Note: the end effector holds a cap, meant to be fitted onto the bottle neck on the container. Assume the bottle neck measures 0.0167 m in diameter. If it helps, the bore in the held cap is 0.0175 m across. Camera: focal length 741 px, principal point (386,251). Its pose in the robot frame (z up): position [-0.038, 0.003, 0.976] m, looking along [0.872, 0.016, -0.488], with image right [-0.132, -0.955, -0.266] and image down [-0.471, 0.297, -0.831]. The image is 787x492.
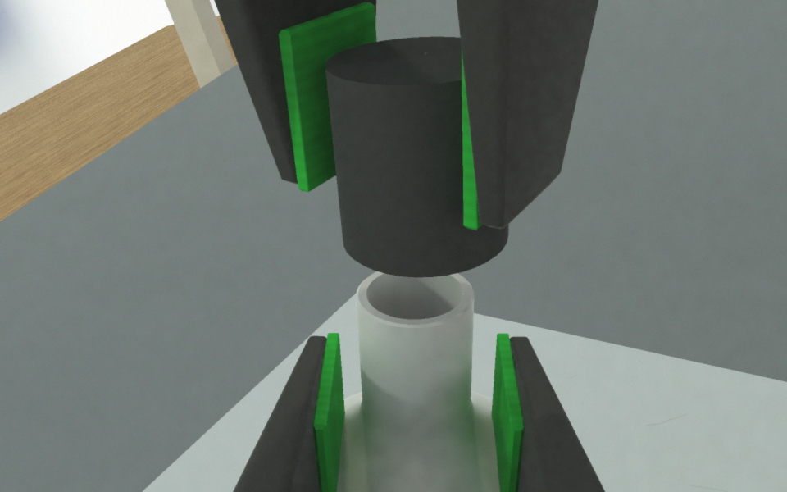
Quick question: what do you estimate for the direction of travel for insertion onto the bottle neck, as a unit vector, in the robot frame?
[0.02, 0.23, -0.97]
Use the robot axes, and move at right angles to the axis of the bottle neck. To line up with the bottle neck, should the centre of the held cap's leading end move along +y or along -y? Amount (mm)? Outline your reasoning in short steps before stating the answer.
Move right ≈ -1.5 mm, along [-0.16, -0.96, -0.23]
Move farther from the camera ≈ 1.1 mm, along [0.99, -0.16, -0.02]
y: -1.5 × -0.96 + 1.1 × -0.16 = 1.3 mm
=> +y, 1.3 mm
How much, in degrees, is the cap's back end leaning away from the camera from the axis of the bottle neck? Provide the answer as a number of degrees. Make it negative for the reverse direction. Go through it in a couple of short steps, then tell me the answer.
Leading end at (425,236)
20 mm back along its center line: (419,89)
If it were straight, that would be at (423,89)
The difference has a component of 0.6 px farther from the camera
At about 2.52 px/mm, that's 0.6 / 2.52 = 0.2 mm
Its back end leans asin(0.2 / 20) = 1° that way, so its leading end points closer to the camera
=> 1
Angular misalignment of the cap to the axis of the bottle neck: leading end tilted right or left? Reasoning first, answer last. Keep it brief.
Leading end at (425,236)
20 mm back along its center line: (419,89)
If it were straight, that would be at (423,89)
The difference has a component of 4.7 px left
At about 8.34 px/mm, that's 4.7 / 8.34 = 0.6 mm
Its back end leans asin(0.6 / 20) = 2° that way, so its leading end points right
=> Right
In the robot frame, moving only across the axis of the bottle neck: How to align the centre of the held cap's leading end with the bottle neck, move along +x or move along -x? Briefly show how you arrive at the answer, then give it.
Move right ≈ -1.5 mm, along [-0.16, -0.96, -0.23]
Move farther from the camera ≈ 1.1 mm, along [0.99, -0.16, -0.02]
x: -1.5 × -0.16 + 1.1 × 0.99 = 1.3 mm
=> +x
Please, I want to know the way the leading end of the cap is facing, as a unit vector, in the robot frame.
[0.00, 0.21, -0.98]
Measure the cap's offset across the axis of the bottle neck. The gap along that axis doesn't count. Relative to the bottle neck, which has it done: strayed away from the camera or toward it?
toward
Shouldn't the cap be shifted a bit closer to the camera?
No
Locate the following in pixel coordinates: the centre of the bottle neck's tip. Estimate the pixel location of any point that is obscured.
(414,291)
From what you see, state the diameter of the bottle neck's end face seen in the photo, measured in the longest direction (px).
118 px
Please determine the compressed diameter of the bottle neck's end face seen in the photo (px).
64 px
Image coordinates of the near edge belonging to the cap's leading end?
(426,278)
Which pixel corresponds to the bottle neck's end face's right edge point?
(473,291)
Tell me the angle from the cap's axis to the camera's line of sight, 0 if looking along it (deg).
62°
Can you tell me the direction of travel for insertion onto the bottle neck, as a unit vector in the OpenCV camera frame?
[0.03, 0.87, 0.49]
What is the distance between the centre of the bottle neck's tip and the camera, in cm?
10.5 cm
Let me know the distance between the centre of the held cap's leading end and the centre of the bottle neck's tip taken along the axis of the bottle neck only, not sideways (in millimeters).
9.4 mm
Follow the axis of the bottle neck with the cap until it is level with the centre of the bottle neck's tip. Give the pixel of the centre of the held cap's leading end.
(425,295)
